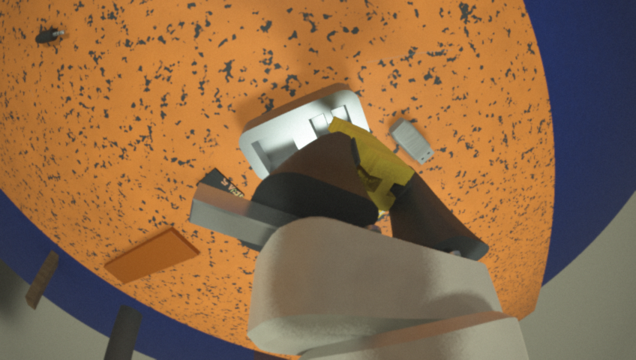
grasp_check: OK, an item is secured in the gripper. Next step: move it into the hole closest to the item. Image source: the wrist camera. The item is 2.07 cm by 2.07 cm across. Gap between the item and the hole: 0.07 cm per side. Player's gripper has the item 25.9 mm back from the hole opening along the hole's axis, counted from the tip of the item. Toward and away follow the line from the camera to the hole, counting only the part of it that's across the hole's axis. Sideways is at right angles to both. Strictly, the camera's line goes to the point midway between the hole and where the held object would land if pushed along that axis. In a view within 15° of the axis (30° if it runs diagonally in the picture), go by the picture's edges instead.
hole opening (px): [333, 128]
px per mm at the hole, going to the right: 1.7
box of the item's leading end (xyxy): [316, 116, 364, 162]
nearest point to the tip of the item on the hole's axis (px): [341, 148]
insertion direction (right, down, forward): [-0.09, -0.56, 0.82]
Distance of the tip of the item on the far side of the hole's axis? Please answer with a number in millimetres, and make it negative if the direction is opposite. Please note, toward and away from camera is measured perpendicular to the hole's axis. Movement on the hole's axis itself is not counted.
-4.0
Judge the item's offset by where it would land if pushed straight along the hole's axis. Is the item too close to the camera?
Yes.
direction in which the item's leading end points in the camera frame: [-0.34, -0.55, 0.76]
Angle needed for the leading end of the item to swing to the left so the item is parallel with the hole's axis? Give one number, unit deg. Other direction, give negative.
-13
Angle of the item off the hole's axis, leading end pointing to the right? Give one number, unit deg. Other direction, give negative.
-13
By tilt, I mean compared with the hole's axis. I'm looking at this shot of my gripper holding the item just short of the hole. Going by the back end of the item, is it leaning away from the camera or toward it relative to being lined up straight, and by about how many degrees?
Away from the camera, 7°
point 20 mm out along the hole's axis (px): [339, 143]
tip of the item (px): [341, 141]
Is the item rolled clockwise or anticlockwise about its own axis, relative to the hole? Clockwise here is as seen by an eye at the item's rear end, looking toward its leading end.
anticlockwise
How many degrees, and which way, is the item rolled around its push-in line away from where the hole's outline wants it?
40° counterclockwise.
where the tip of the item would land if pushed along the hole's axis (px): [333, 122]
